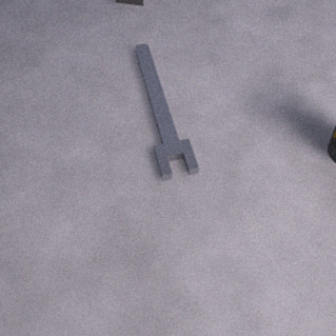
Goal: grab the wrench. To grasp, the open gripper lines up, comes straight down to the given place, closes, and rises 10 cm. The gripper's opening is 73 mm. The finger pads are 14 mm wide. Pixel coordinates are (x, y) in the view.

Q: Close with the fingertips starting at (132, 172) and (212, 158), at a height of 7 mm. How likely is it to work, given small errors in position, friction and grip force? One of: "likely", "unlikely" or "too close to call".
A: too close to call
